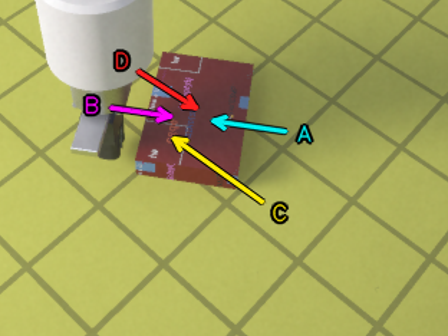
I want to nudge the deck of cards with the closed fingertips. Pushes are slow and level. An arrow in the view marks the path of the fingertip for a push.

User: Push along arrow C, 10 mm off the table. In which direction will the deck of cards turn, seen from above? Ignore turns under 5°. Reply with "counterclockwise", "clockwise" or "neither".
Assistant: clockwise
